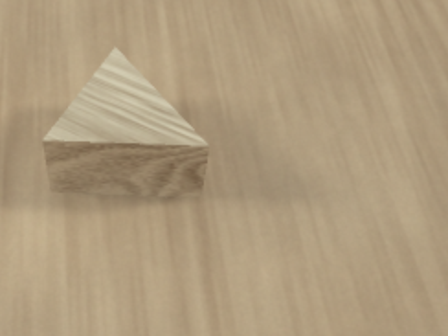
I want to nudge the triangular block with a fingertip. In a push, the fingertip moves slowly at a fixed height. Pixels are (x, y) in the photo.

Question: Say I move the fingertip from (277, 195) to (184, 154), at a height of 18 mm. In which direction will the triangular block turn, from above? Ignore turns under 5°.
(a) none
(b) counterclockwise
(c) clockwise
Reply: a
